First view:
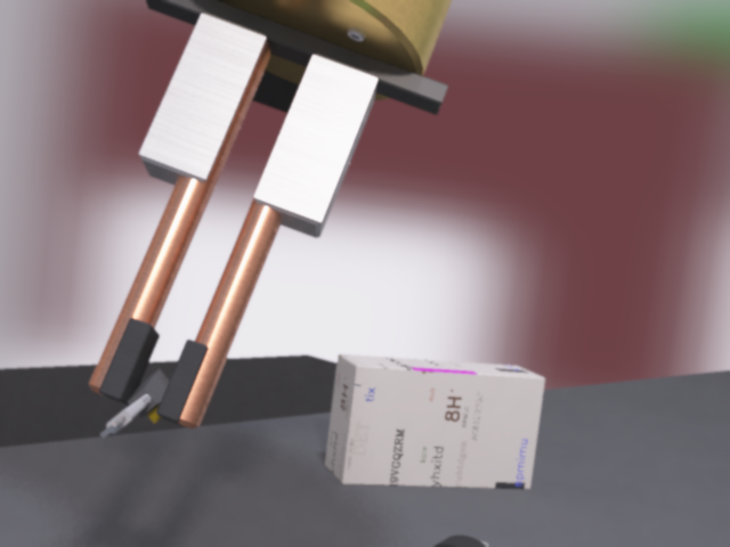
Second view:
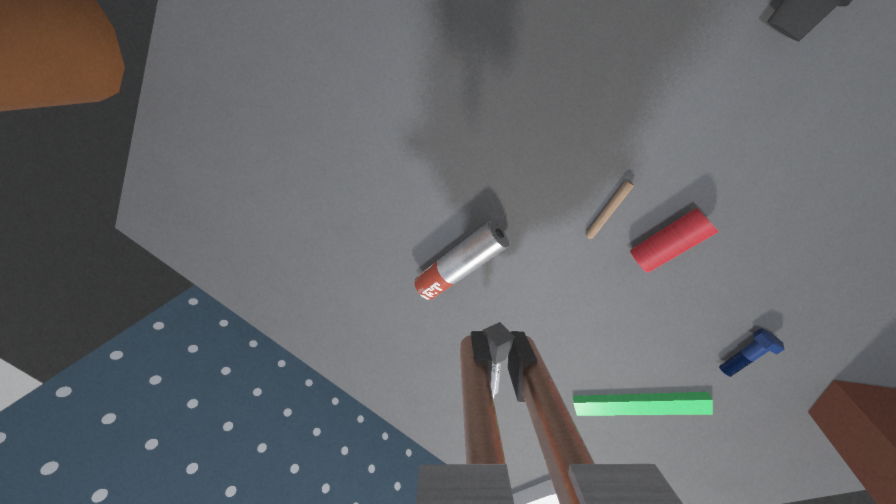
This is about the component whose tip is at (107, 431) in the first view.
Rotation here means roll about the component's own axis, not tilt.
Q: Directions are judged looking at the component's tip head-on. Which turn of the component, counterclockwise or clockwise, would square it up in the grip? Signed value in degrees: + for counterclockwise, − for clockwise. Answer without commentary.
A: 31

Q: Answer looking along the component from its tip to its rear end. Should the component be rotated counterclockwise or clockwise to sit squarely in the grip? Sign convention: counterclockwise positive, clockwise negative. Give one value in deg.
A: 31

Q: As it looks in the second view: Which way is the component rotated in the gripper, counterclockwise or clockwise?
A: Counterclockwise
